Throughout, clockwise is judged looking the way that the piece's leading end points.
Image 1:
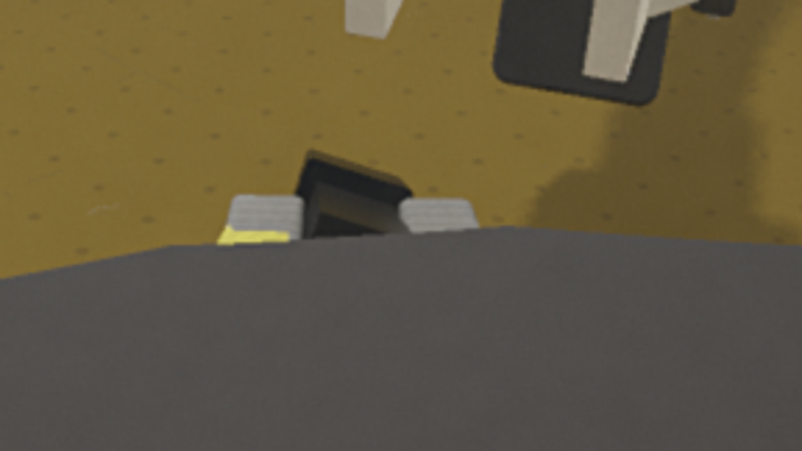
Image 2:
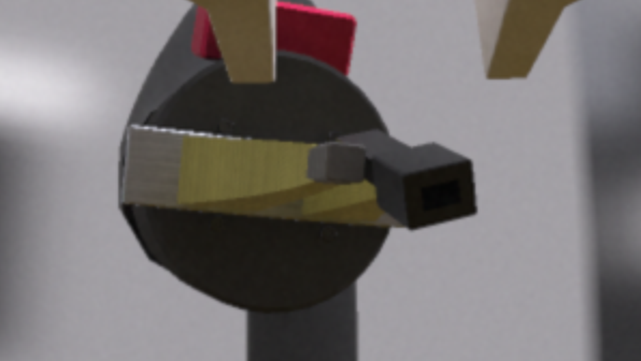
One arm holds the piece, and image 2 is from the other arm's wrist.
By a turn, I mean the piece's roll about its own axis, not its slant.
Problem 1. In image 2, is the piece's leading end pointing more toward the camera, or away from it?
toward
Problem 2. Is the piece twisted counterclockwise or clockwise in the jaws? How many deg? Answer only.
clockwise, 17°
